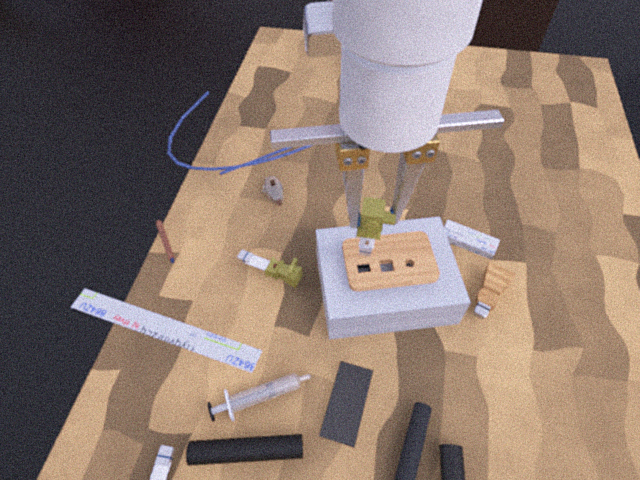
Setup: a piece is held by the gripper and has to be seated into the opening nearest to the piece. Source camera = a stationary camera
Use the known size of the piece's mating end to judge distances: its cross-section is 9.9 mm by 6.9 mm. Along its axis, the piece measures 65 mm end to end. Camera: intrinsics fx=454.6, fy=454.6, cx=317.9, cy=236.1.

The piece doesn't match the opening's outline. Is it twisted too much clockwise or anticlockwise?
clockwise
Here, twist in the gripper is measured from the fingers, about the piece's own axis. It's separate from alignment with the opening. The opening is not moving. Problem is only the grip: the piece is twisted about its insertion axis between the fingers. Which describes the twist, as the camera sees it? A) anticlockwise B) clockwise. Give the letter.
B
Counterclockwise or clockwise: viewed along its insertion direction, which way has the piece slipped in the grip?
It has slipped clockwise in the grip.
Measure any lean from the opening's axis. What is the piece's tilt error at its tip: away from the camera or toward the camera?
The tip is off by 4.8° away from the camera.
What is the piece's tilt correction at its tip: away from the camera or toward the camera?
The tip needs 4.8° toward the camera.
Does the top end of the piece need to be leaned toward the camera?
No
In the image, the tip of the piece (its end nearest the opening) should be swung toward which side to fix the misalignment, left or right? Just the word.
right
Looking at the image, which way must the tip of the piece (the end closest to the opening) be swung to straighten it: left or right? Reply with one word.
right
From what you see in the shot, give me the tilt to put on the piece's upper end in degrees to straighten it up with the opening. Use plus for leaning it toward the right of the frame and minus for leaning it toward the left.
-2.0°
